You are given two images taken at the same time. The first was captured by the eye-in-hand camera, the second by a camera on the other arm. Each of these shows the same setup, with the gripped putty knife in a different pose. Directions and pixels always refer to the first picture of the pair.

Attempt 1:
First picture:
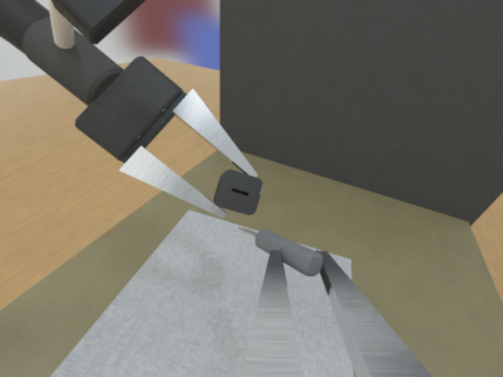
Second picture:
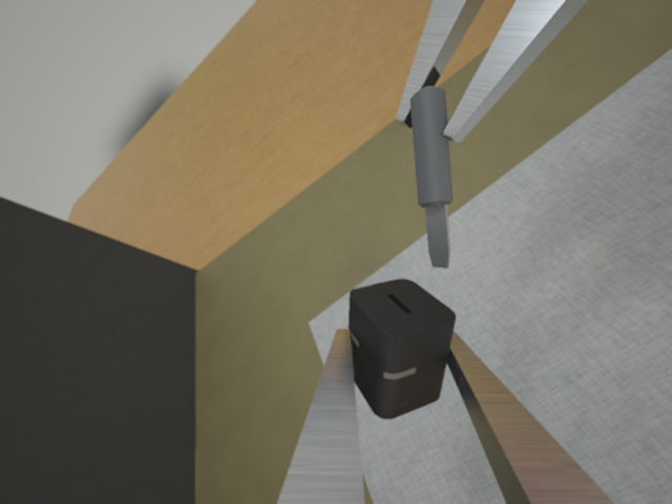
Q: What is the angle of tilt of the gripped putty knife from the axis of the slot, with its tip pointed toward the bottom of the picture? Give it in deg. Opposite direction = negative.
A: -7
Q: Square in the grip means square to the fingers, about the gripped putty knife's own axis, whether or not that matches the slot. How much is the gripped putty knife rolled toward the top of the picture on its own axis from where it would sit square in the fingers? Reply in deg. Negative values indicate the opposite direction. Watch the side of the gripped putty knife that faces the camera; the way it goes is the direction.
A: 17
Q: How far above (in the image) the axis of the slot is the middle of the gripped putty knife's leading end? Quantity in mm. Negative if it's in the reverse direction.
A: -33.4
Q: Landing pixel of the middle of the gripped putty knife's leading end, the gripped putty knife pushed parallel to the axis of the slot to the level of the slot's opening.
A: [241, 227]

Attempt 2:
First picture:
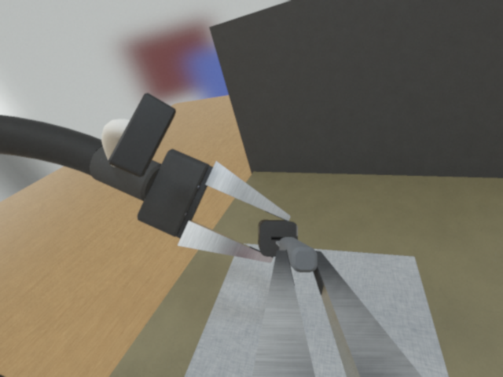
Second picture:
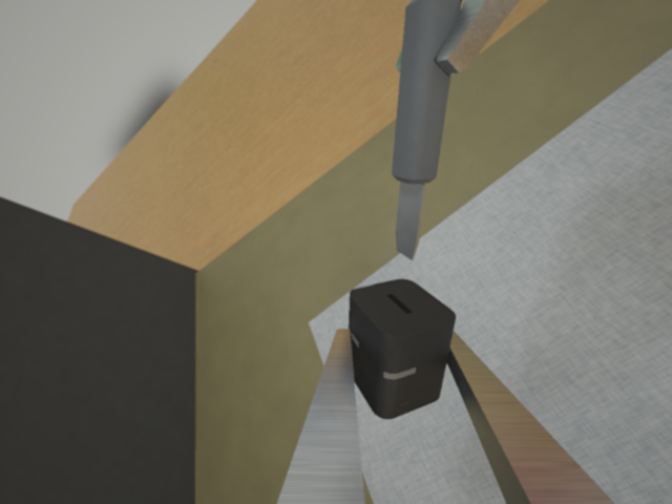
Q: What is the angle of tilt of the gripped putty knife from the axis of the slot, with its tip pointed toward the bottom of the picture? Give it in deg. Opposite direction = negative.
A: 0
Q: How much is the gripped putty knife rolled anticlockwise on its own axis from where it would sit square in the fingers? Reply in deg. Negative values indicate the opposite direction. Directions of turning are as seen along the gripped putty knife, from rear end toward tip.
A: 0
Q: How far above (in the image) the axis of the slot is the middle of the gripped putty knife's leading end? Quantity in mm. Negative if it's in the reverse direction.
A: 0.0
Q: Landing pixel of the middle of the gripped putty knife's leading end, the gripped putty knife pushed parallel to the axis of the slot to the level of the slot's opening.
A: [279, 238]

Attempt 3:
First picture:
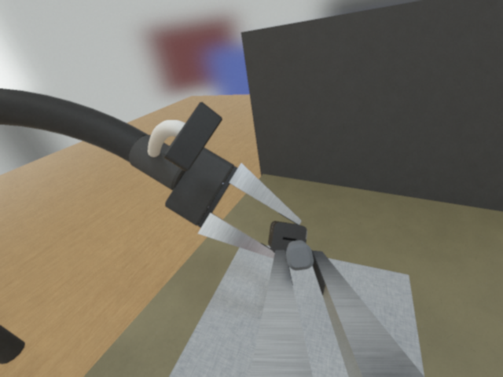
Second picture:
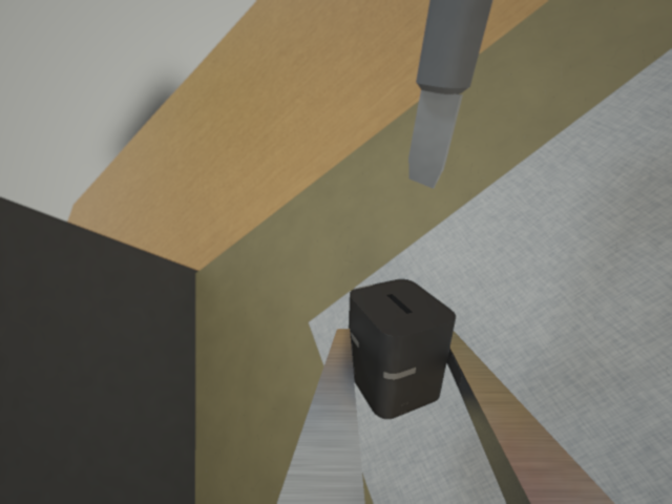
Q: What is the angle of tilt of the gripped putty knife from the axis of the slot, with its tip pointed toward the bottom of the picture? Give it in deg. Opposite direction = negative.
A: 5
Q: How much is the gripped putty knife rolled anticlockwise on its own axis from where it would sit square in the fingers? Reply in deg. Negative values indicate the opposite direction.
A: 10
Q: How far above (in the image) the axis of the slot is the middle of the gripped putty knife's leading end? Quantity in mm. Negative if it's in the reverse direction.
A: -1.3
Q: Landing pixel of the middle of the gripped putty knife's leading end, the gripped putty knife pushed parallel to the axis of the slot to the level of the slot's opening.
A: [287, 240]
